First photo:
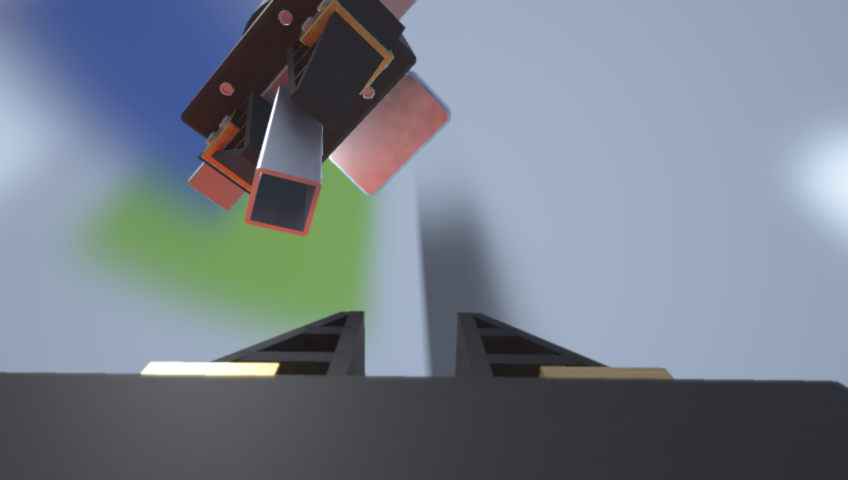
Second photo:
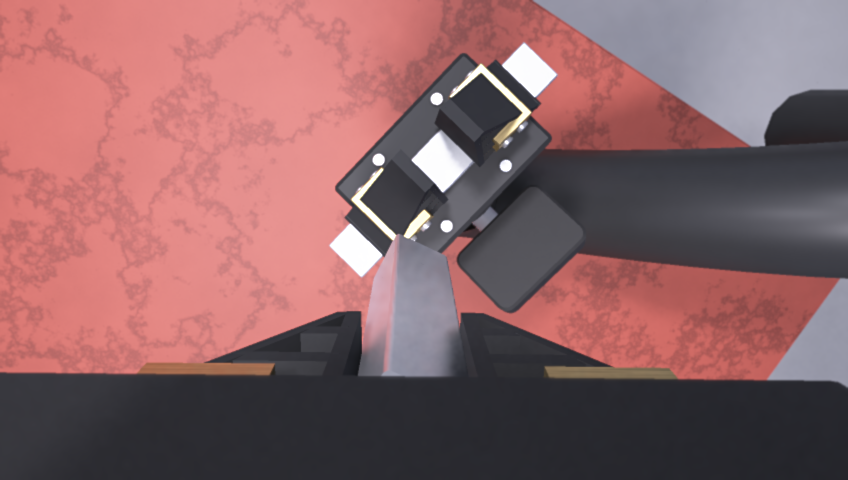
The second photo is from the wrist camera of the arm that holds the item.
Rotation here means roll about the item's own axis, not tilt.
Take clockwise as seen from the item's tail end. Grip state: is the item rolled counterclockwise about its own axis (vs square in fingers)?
No
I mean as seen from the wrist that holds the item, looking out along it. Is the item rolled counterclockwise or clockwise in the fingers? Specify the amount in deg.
Clockwise, 25 degrees
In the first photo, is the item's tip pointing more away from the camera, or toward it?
Toward
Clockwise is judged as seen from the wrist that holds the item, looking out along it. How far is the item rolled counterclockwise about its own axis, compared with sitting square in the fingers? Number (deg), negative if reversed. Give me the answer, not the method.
-25
